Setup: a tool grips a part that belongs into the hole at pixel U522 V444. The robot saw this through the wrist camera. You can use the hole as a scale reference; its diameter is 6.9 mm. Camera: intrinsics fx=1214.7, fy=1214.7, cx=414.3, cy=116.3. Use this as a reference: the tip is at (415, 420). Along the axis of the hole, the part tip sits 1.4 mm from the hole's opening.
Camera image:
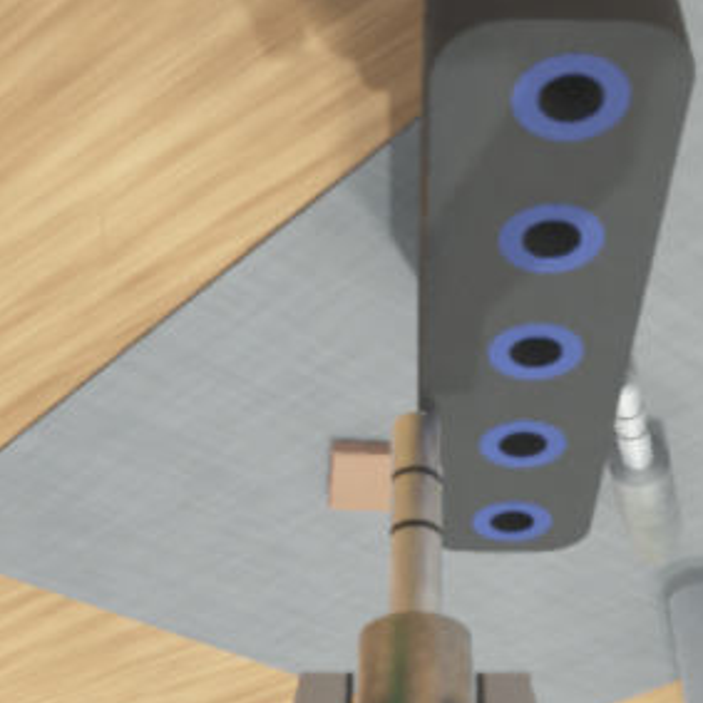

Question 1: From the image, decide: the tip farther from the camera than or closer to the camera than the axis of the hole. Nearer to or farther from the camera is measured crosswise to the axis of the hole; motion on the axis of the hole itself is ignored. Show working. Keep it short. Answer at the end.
Tip at (415, 420), hole at (522, 444)
Gap along the axis ≈ 1.4 mm
Pushed straight in, it lands at (415, 411)
Its miss has a component of 35.7 px closer to the camera
Scale that way ≈ 3.95 px/mm
Offset = 35.7 / 3.95 = 9.0 mm
=> closer

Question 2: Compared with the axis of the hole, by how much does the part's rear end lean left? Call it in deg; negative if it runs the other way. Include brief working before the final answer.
Tip at (415, 420)
30 mm back along its center line: (415, 639)
If it were straight, that would be at (416, 646)
The difference has a component of 0.1 px right
At about 8.64 px/mm, that's 0.1 / 8.64 = 0.0 mm
Its rear end leans asin(0.0 / 30) = 0° that way
=> 0

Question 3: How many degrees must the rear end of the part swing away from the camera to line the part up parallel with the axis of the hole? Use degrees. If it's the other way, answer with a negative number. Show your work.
If it were straight, the part would be seen about 58° from end-on
It's seen about 54° from end-on
Its rear end leans 58 - 54 = 4° closer to the camera, so its tip points farther from the camera
=> 4

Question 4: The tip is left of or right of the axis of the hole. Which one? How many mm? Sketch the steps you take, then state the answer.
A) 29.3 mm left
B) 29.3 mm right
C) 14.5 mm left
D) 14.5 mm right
Tip at (415, 420), hole at (522, 444)
Gap along the axis ≈ 1.4 mm
Pushed straight in, it lands at (415, 411)
Its miss has a component of 105.7 px left
Scale that way ≈ 7.3 px/mm
Offset = 105.7 / 7.3 = 14.5 mm
=> C
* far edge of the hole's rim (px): (522, 457)
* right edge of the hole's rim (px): (547, 443)
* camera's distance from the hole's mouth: 17.6 cm
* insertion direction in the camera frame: [0.00, -0.69, 0.72]
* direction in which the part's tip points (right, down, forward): [0.00, -0.65, 0.76]
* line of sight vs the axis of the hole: 59°
